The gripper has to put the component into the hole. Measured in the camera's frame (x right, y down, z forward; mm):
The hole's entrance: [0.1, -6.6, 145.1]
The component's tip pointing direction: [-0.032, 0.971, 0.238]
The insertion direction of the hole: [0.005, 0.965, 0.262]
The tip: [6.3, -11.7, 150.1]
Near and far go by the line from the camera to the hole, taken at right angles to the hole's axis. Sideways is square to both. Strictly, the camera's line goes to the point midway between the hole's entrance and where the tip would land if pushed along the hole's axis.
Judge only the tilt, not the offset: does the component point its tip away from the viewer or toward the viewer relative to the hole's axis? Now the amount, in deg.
Toward, 1°
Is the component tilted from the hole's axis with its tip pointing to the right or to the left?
Left
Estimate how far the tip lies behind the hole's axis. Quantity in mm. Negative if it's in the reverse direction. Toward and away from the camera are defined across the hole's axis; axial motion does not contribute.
+6.3
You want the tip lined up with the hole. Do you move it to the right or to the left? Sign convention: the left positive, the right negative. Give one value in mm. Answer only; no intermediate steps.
+6.0
